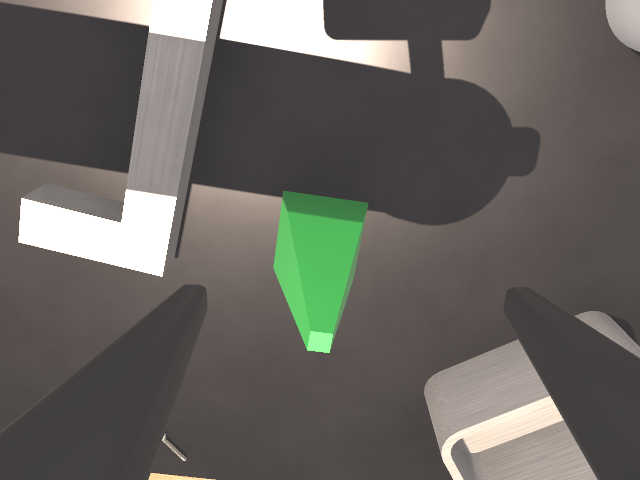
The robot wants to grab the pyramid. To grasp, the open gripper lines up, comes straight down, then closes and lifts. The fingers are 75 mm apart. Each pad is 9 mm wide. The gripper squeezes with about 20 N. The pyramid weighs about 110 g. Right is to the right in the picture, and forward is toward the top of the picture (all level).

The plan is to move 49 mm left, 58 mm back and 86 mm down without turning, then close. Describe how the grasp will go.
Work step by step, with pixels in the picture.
Open fingertips: (144, 319) and (313, 321)
Their height above the table: 96 mm
Way in: a finger hits the pyramid at (324, 350).
Answer: A finger hits the pyramid on the way in.

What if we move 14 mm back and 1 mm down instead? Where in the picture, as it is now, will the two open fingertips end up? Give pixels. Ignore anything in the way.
(212, 343) and (496, 345)

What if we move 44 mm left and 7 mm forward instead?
(24, 272) and (329, 274)

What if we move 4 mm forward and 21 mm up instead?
(186, 330) and (538, 332)

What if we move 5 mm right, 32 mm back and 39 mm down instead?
(252, 324) and (471, 325)
